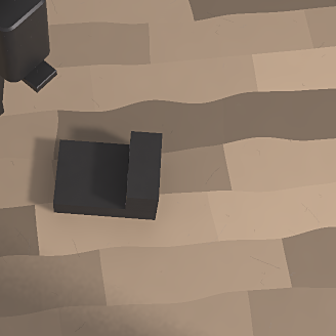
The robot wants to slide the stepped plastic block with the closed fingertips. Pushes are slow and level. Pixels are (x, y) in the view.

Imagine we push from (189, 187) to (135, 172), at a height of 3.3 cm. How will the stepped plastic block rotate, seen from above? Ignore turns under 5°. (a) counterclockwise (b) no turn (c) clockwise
b
